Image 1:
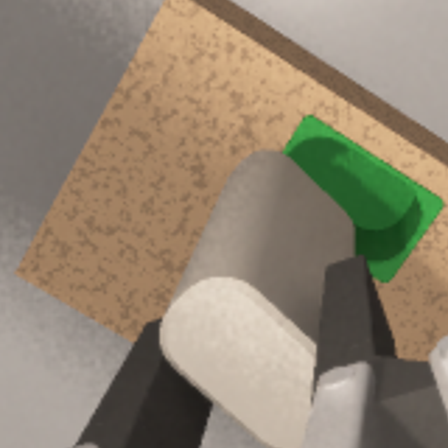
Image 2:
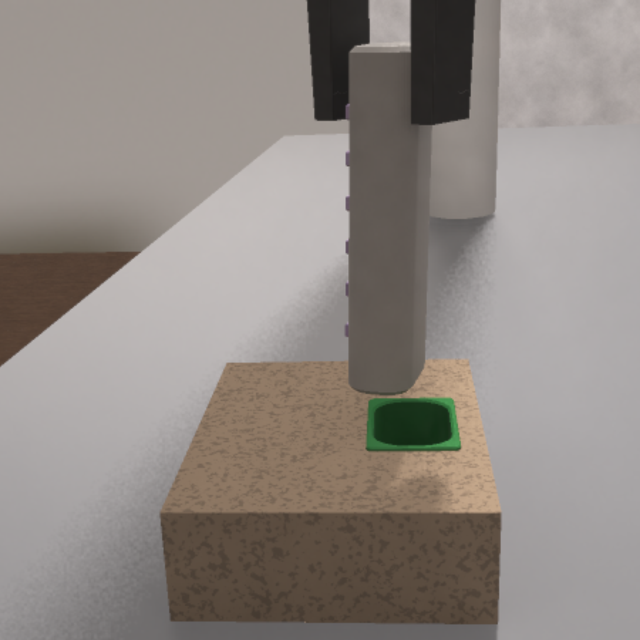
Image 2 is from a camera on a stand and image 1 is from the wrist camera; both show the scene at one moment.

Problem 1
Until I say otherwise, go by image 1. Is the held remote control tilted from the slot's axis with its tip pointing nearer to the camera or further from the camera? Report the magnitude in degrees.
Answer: Further, 1°

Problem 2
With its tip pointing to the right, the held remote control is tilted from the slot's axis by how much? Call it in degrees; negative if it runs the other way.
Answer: -1

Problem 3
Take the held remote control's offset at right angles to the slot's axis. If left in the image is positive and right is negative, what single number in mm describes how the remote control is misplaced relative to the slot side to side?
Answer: +13 mm

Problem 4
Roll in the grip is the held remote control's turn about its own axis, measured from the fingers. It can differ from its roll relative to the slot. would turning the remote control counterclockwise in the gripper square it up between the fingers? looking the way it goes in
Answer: no

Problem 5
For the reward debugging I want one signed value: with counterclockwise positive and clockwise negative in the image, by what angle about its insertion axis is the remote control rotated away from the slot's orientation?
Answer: -12°

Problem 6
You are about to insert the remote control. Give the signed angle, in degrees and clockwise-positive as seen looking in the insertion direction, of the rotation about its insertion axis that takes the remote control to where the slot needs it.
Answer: -12°
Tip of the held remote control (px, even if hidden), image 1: [290, 212]
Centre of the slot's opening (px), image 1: [348, 202]
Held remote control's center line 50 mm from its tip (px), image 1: [275, 281]
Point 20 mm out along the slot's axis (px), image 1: [346, 227]
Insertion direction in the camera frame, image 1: [0.05, -0.40, 0.91]
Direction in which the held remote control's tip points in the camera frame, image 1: [0.04, -0.38, 0.92]
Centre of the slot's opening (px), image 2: [412, 421]
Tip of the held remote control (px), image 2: [387, 377]
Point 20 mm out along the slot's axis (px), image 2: [411, 355]
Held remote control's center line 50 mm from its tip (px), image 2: [390, 209]
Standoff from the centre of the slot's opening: 9 mm
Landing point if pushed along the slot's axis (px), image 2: [387, 407]
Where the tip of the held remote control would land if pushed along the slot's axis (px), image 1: [293, 200]
